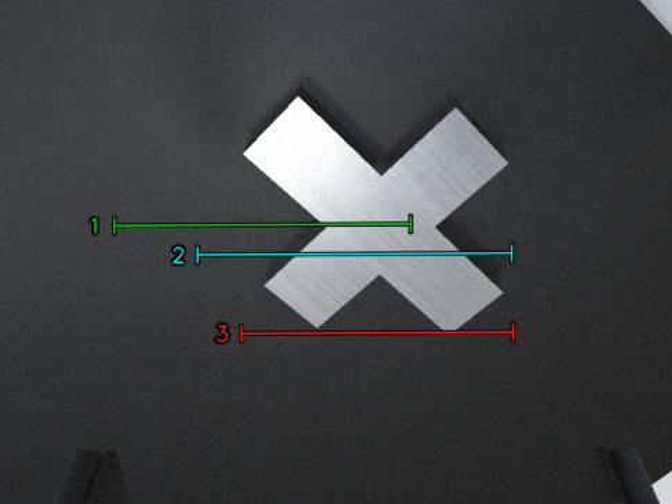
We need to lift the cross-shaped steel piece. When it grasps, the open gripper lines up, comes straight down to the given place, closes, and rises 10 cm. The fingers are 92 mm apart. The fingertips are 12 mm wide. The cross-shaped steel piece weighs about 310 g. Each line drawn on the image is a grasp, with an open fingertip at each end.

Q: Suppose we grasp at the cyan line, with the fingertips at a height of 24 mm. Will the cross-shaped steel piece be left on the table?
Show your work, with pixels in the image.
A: Open fingertips: [197, 254] and [511, 253]
Way in: clear.
Between the pads: nothing. They close 12 mm short of it.
Answer: Yes
